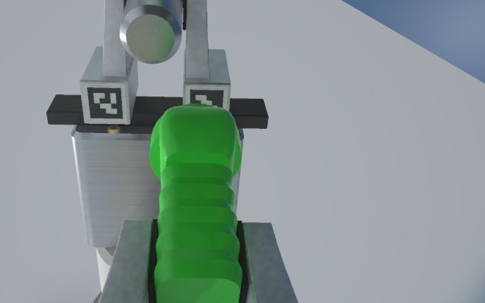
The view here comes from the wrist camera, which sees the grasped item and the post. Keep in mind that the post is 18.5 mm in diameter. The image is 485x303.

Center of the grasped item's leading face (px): (195, 140)
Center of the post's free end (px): (150, 38)
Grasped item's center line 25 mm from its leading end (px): (196, 200)
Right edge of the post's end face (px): (174, 40)
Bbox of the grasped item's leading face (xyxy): [151, 103, 239, 174]
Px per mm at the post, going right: 3.4
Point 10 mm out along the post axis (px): (148, 54)
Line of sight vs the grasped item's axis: 36°
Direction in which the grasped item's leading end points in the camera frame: [0.00, -0.70, 0.72]
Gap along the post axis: 24.2 mm
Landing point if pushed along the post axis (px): (195, 96)
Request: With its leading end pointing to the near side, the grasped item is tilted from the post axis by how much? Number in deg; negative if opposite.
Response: 0
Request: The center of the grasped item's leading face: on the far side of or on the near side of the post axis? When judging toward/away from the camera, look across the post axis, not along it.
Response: Far side
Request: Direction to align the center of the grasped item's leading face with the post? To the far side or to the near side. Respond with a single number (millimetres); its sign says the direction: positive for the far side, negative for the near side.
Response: -18.5
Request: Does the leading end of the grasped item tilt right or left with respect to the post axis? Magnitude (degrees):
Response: 0°
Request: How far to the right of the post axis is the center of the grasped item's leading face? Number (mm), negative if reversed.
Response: 14.9
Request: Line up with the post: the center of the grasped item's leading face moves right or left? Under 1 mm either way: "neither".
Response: Left
